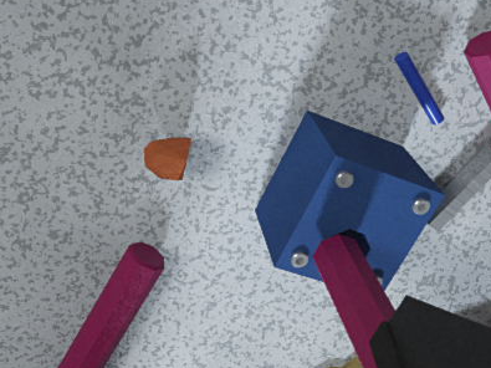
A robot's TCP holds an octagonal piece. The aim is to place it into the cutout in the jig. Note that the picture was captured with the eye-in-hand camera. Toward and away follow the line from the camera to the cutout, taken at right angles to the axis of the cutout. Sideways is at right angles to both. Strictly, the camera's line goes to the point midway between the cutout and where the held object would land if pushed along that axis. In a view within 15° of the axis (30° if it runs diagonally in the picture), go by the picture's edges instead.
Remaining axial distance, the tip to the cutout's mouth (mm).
4 mm
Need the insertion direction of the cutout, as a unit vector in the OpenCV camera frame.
[-0.13, -0.39, 0.91]
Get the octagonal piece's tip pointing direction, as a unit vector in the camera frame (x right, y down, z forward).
[-0.14, -0.37, 0.92]
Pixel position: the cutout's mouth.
(347, 250)
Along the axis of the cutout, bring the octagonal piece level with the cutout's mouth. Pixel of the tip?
(331, 244)
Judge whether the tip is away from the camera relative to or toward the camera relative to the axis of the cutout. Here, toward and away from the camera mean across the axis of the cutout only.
Toward
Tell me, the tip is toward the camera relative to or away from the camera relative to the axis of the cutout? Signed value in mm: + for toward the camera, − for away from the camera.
5
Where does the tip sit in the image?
(335, 253)
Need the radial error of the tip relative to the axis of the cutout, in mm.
6
